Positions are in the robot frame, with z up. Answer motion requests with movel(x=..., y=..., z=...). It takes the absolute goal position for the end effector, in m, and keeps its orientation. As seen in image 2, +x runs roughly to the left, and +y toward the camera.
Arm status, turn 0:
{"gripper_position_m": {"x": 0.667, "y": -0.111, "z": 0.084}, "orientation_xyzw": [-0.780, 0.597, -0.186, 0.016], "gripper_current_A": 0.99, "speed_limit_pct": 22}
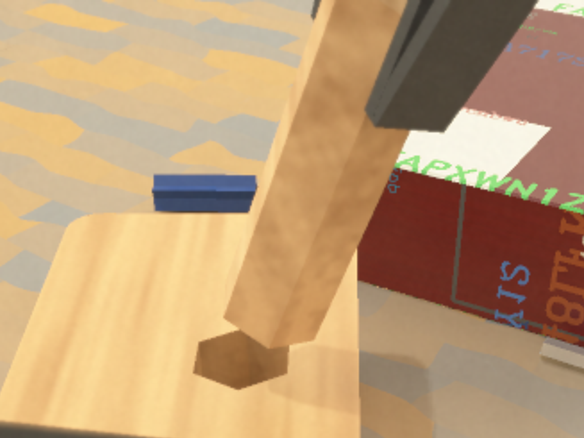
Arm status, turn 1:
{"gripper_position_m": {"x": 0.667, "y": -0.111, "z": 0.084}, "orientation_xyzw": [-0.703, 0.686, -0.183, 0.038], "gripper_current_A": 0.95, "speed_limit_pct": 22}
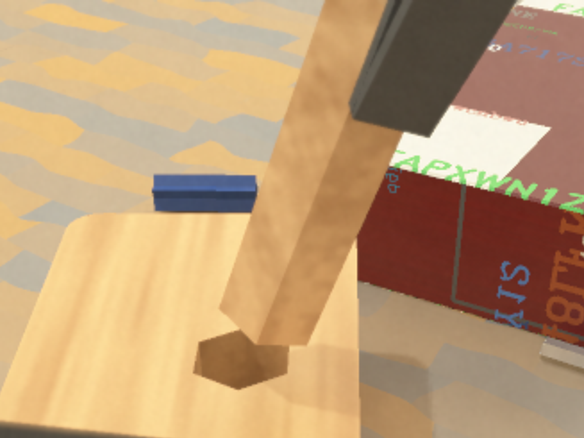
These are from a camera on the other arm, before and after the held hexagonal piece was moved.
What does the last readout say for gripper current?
0.95 A
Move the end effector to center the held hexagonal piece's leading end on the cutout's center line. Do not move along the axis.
movel(x=0.672, y=-0.115, z=0.084)
